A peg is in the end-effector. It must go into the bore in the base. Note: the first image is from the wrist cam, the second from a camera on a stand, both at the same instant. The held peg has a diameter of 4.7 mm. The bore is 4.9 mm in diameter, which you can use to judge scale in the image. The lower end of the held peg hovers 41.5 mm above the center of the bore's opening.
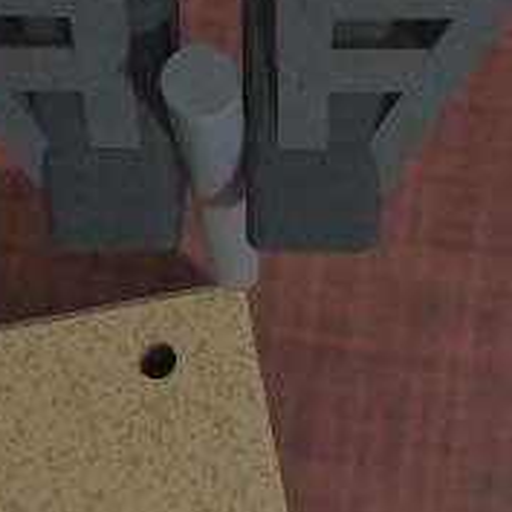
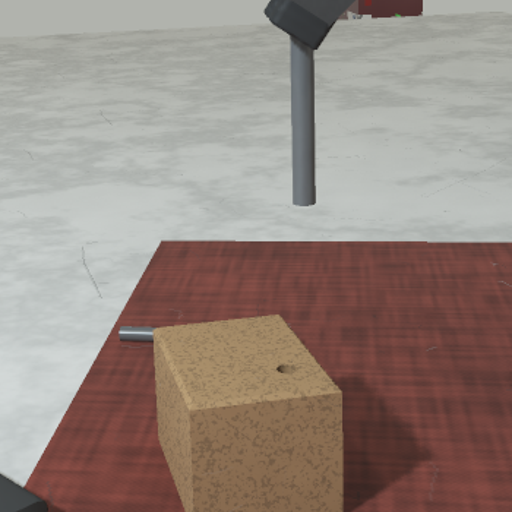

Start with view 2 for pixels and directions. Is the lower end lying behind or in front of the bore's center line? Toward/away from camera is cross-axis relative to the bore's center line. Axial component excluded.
In front
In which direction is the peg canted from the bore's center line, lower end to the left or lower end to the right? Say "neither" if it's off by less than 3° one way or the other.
neither
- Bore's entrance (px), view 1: (157, 360)
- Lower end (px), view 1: (235, 269)
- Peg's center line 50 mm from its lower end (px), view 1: (205, 110)
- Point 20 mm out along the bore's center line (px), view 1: (140, 335)
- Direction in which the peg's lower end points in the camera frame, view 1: [0.01, 0.25, 0.97]
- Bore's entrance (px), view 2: (287, 369)
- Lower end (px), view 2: (304, 203)
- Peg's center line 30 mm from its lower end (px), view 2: (302, 56)
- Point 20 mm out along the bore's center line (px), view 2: (285, 284)
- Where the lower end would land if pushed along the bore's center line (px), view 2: (307, 390)
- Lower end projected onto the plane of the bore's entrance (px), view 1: (247, 335)
